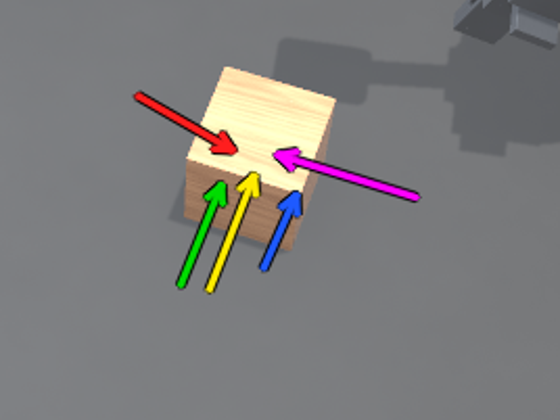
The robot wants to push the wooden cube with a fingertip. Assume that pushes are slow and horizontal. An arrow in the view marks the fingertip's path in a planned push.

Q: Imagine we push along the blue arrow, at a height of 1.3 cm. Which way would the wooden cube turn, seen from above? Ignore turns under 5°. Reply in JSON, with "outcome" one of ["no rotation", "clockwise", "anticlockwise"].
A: {"outcome": "anticlockwise"}
